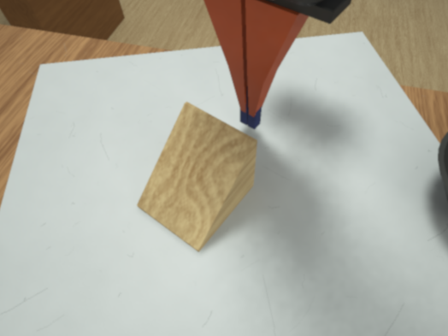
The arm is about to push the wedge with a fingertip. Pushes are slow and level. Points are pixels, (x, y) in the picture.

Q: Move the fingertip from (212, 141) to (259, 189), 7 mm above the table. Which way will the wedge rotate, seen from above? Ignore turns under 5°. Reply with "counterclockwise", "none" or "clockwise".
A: clockwise
